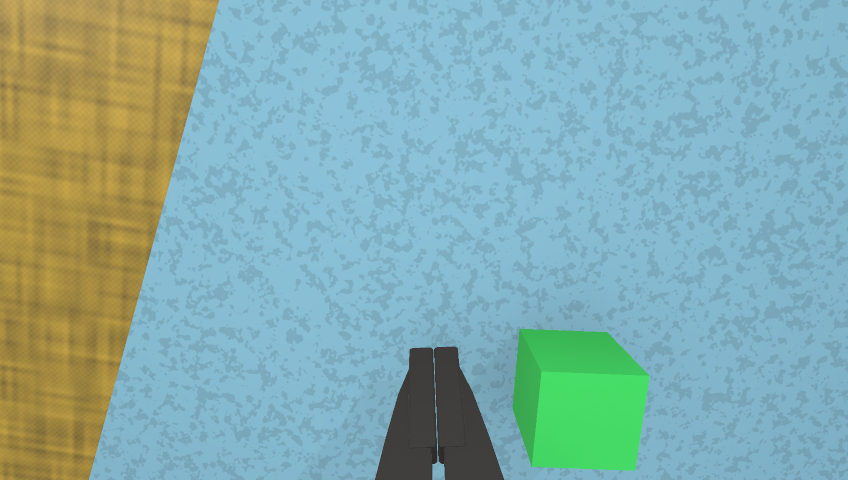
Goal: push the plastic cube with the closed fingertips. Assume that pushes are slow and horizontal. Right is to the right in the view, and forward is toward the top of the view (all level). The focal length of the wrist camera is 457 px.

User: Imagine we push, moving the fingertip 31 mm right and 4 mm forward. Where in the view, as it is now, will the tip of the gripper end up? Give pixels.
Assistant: [538, 343]

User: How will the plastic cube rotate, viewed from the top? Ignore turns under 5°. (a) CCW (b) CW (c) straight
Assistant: b

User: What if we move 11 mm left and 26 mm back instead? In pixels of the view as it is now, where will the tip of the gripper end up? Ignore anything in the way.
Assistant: [398, 436]
